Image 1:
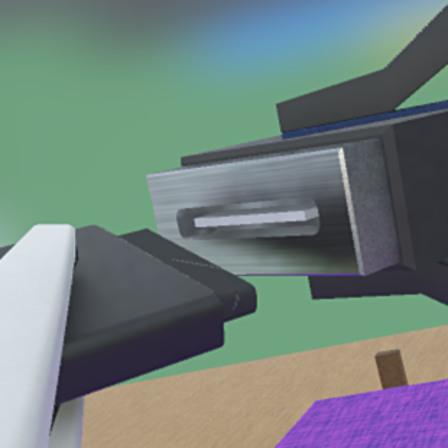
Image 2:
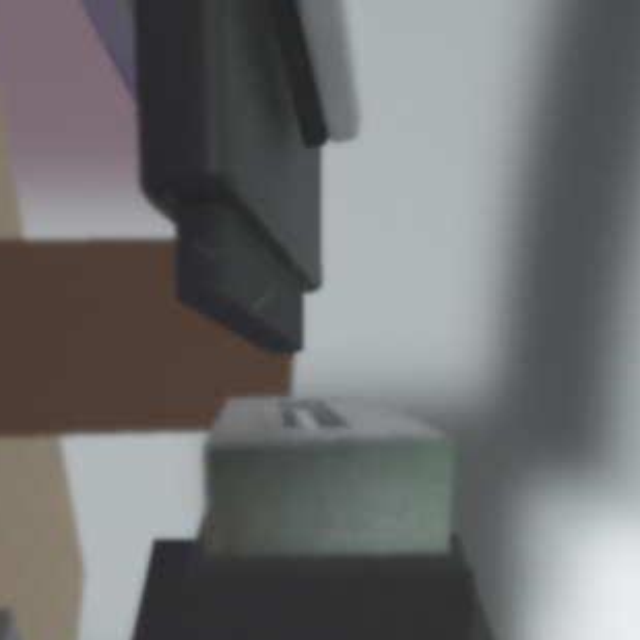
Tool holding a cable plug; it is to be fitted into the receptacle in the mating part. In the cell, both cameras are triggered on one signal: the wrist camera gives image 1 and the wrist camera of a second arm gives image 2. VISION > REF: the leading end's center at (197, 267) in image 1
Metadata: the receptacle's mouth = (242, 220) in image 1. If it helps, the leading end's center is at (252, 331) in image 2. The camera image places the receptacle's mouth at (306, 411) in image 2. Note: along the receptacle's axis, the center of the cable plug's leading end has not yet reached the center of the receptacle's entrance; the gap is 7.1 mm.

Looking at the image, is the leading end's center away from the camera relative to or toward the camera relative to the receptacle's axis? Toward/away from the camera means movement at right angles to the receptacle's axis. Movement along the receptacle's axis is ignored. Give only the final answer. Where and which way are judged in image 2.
Away

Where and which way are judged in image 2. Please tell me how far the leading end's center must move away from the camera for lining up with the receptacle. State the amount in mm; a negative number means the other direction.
-3

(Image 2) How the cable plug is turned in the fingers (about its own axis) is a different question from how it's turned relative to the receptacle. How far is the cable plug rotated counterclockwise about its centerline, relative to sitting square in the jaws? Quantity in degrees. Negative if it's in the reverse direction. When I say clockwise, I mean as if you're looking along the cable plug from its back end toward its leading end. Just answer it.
3

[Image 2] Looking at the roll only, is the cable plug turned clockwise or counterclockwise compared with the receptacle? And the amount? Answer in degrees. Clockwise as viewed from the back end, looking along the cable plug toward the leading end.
16 degrees clockwise

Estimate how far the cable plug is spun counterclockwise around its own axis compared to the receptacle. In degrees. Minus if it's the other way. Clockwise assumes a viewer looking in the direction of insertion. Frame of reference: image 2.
-16

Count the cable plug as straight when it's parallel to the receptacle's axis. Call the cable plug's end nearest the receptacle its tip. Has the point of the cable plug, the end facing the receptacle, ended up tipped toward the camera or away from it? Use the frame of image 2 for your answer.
Toward the camera
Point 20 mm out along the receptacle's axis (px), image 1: (126, 254)
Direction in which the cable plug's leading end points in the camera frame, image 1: [0.81, -0.26, 0.53]
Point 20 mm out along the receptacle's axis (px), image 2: (307, 168)
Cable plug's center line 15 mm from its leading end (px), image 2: (249, 160)
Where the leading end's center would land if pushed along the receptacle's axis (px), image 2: (253, 409)
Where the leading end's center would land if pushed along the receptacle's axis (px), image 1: (235, 254)

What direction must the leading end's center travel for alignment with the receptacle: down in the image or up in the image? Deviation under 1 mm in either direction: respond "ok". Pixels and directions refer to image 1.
Up

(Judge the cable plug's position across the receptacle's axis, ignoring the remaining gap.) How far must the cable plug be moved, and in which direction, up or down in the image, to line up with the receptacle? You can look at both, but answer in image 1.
4 mm up
